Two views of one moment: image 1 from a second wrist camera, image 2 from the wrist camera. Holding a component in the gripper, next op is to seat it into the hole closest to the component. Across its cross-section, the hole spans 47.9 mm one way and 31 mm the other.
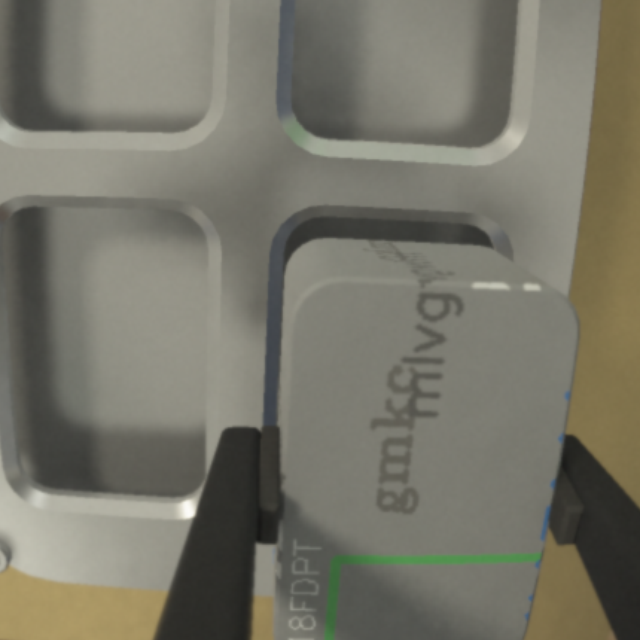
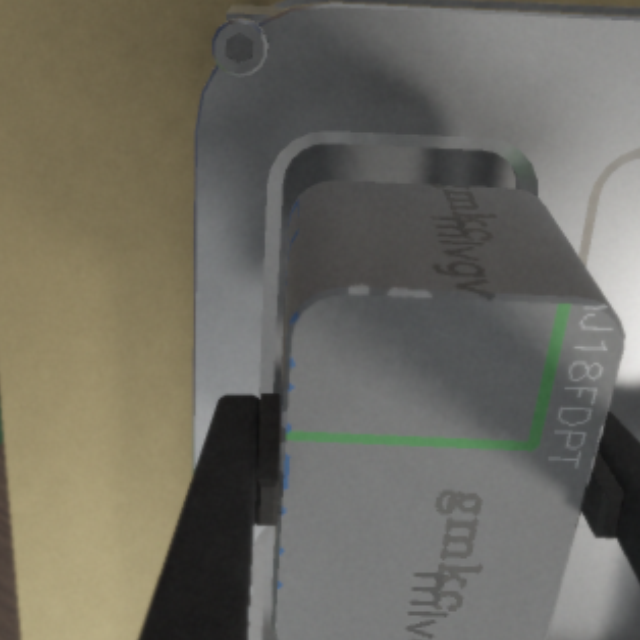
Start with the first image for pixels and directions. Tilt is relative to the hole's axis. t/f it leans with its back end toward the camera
true
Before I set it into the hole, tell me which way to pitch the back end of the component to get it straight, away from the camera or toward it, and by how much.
Away from the camera by 5°
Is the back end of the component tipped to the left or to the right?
right
